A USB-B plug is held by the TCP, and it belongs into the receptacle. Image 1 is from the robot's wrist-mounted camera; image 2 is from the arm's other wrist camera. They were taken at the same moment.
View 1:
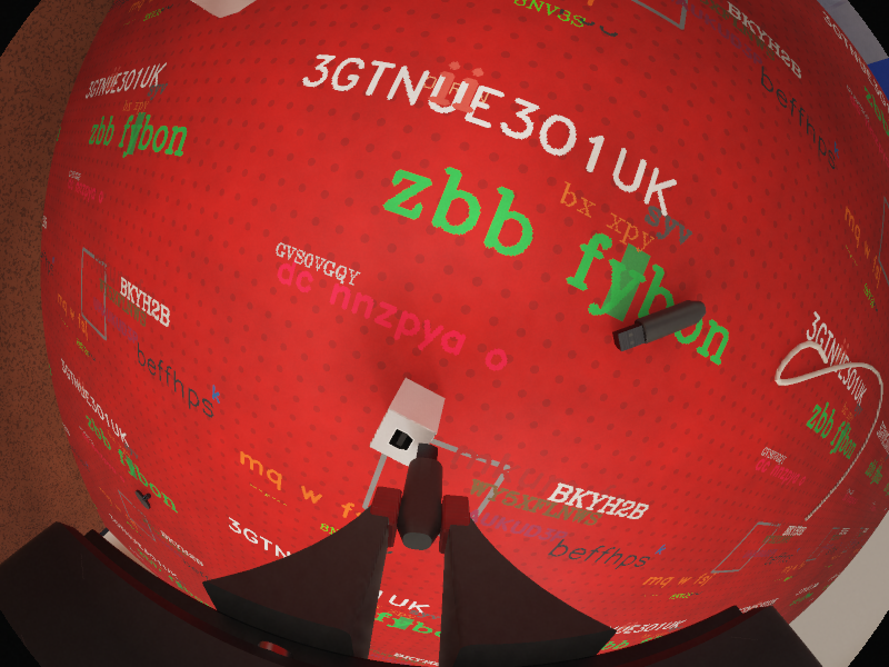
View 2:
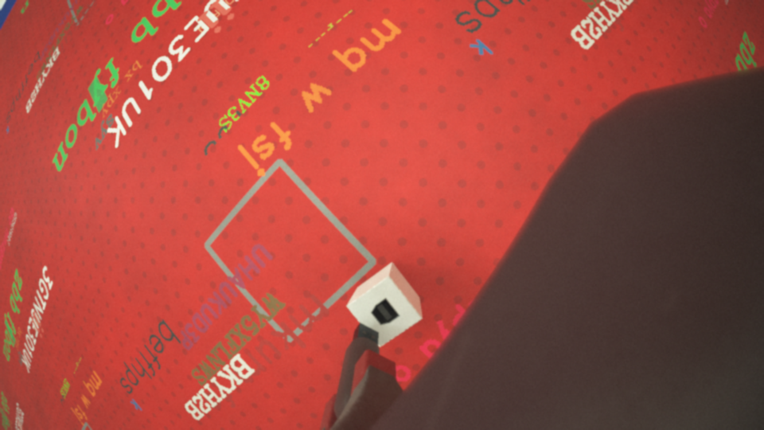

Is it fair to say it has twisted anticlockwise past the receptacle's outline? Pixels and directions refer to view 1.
Yes
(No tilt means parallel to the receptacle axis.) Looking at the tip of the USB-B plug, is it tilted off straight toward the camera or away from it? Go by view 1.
Away
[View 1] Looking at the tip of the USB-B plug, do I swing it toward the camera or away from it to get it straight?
Toward
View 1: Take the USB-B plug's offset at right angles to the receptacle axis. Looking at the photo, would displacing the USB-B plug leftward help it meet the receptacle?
Yes
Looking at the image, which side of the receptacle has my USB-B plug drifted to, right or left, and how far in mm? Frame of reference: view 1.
Right, 10.8 mm
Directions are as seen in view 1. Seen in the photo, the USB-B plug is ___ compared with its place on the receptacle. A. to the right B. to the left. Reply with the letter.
A
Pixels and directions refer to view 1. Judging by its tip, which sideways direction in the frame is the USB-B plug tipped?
Left
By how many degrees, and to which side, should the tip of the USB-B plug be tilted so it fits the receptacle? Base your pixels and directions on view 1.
3° to the right
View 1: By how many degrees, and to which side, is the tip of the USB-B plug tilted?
3° to the left
